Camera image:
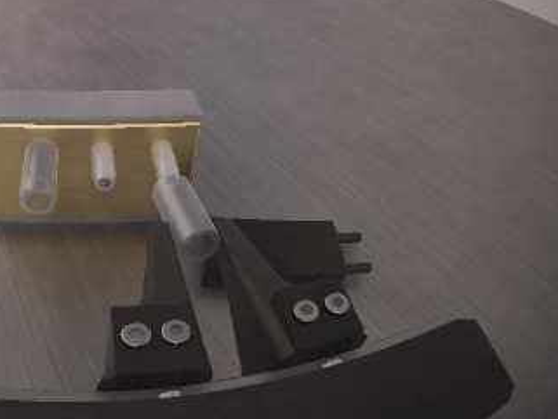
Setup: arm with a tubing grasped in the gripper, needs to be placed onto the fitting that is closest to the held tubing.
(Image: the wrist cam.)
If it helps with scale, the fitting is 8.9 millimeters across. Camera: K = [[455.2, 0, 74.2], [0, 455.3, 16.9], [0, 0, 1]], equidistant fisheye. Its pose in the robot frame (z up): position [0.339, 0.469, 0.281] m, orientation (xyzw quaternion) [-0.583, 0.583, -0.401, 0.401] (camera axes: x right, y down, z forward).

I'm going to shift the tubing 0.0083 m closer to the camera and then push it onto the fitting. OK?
Not yet. That move goes the wrong way. Tilt the tubing's back end 8° left and 5° farther from the camera, pivoting on its leading end. Move the tubing 0.0083 m farther from the camera. Then guide it straight on.

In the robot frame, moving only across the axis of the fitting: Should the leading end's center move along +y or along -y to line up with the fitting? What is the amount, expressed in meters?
0.0028 m -y

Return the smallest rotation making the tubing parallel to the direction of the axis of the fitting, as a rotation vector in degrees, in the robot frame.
[0, -7, -6]

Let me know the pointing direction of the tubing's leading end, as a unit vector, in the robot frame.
[0.99, 0.11, -0.12]

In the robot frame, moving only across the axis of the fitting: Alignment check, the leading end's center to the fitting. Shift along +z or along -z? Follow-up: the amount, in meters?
0.0078 m -z
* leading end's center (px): (170, 189)
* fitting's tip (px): (169, 181)
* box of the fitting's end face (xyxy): [160, 174, 178, 188]
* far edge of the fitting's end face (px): (171, 187)
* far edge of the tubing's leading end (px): (174, 203)
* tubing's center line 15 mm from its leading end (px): (184, 216)
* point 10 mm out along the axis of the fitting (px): (174, 199)
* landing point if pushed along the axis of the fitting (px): (164, 165)
